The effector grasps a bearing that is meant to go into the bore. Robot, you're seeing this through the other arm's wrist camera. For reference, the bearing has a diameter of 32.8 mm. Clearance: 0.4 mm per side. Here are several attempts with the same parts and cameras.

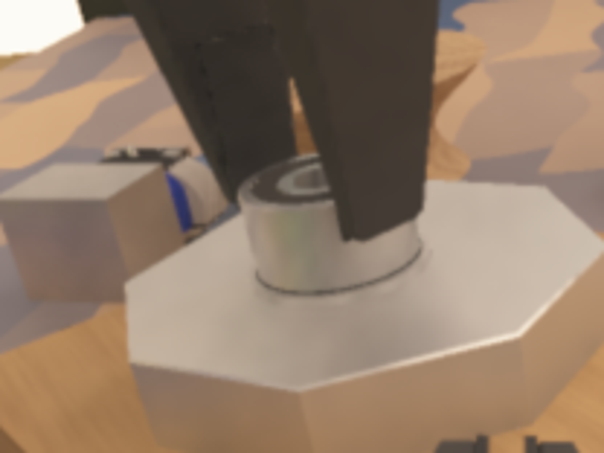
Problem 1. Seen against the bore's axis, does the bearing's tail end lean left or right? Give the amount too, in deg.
0 degrees
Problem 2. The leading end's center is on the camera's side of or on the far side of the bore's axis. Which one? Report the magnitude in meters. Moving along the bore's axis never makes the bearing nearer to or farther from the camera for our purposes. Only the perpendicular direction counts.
0.0000 m
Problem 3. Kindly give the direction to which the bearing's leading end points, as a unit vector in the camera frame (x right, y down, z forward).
[0.13, 0.85, 0.52]
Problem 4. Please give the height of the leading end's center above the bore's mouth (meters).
0.0005

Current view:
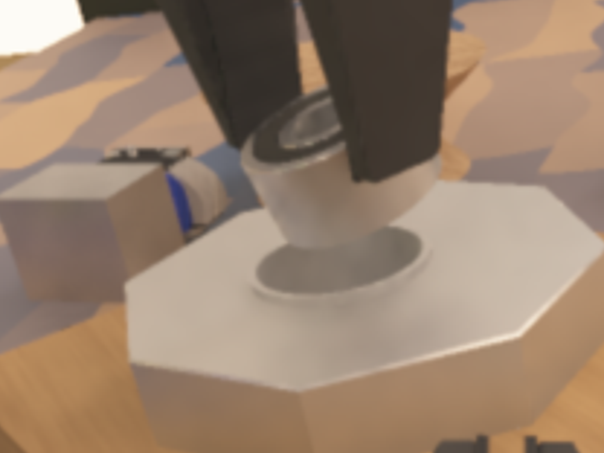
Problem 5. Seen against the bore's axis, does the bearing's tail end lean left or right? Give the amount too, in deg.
15 degrees left
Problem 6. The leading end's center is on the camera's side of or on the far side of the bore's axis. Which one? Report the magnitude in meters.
0.0083 m to the camera's side
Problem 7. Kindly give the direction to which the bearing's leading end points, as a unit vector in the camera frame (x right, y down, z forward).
[0.36, 0.72, 0.60]
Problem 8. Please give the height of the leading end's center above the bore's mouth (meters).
0.0146

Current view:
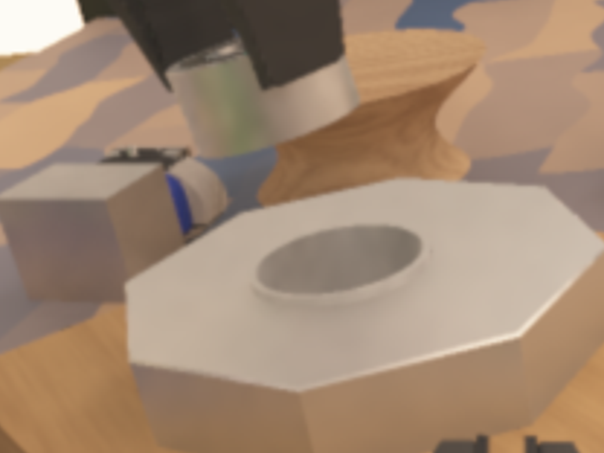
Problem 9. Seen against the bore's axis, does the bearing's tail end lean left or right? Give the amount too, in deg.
8 degrees left
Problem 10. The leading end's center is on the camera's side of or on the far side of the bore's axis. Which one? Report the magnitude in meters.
0.0092 m to the far side
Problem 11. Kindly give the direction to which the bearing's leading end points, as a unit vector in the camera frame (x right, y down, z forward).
[0.28, 0.85, 0.45]
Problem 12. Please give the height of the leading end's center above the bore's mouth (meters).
0.0251

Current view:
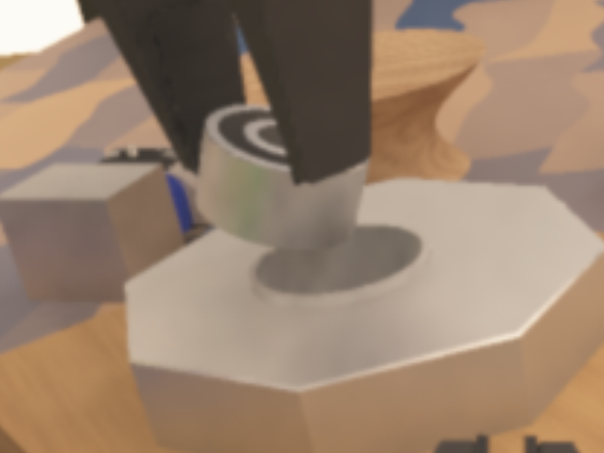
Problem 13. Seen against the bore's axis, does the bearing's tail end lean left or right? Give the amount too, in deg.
20 degrees right
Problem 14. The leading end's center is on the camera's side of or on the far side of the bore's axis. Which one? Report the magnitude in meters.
0.0163 m to the far side
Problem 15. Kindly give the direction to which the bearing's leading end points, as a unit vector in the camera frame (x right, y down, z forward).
[-0.24, 0.80, 0.55]
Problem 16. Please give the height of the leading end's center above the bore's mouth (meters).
0.0062

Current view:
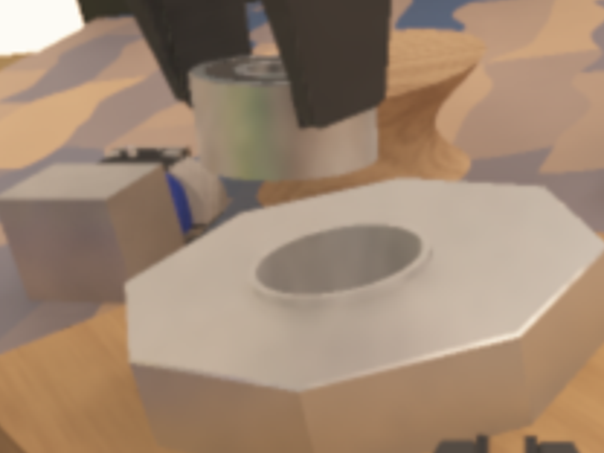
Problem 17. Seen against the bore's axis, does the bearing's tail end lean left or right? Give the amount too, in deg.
8 degrees right
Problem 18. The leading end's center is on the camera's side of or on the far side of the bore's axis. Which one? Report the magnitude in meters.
0.0034 m to the camera's side
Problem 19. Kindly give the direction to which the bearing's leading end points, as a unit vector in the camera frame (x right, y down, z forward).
[0.00, 0.89, 0.45]
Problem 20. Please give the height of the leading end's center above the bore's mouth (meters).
0.0224
